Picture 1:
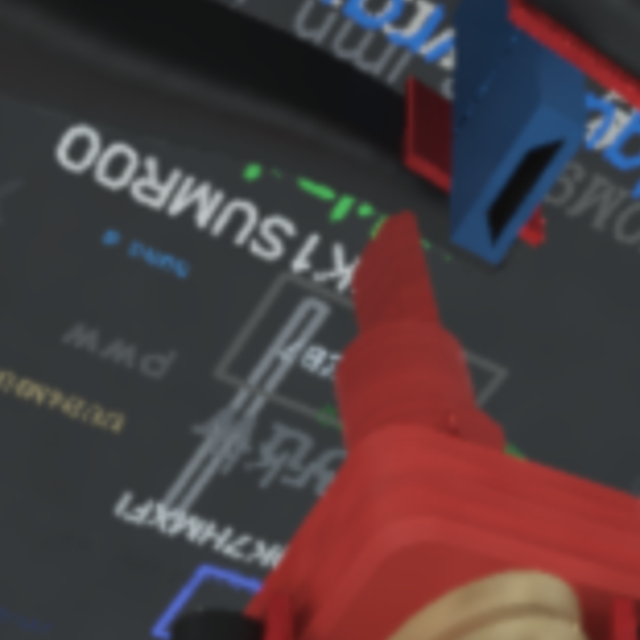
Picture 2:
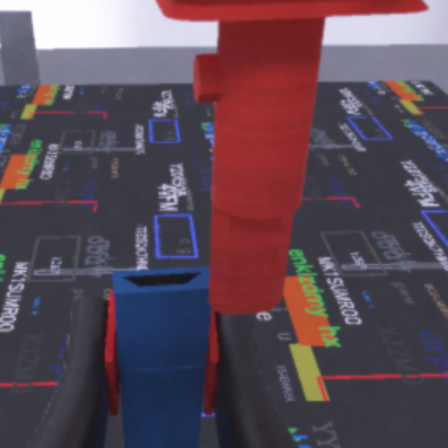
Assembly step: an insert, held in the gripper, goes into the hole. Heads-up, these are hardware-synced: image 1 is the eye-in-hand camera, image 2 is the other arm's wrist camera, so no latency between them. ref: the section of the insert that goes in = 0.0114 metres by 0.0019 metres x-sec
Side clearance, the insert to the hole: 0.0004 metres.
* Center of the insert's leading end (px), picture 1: [374, 248]
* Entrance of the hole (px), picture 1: [518, 187]
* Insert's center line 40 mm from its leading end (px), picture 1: [436, 549]
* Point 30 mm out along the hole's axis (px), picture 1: [526, 377]
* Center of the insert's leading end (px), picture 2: [246, 310]
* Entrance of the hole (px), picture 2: [162, 279]
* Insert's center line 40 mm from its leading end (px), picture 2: [270, 23]
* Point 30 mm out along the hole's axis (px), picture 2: [164, 105]
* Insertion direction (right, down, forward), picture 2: [0.00, 0.68, 0.73]
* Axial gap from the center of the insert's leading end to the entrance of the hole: 1 mm
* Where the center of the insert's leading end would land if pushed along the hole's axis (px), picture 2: [245, 314]
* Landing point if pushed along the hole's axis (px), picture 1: [374, 243]
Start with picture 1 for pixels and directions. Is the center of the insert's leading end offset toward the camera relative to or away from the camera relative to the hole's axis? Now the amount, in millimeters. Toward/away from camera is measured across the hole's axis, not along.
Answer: Away, 6 mm
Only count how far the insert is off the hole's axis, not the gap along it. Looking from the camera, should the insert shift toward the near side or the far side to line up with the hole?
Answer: Near side
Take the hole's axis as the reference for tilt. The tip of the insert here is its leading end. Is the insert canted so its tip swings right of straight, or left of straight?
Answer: Left
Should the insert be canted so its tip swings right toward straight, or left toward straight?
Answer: Right
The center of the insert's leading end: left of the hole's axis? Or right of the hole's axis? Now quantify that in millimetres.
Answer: Left, 14 mm
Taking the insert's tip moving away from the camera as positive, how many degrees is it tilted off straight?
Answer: -5°
